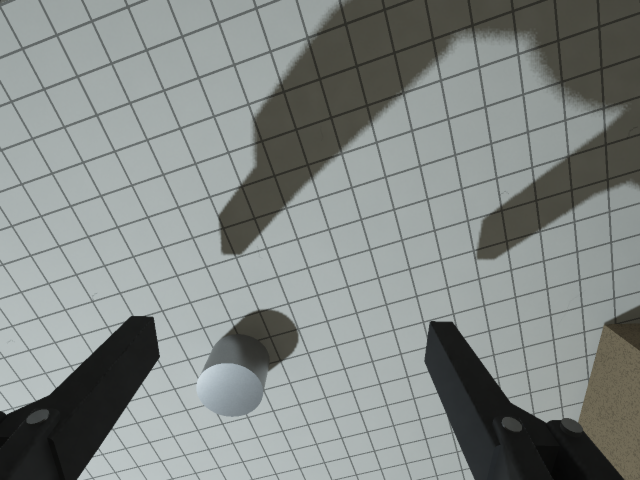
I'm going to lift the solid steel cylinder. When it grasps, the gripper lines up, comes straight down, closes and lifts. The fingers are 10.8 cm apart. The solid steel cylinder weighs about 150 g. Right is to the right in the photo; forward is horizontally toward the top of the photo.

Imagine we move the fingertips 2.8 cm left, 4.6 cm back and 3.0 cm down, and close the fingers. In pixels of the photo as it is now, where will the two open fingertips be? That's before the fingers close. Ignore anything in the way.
(141, 379) and (348, 382)

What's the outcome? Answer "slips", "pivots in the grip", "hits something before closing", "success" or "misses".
success
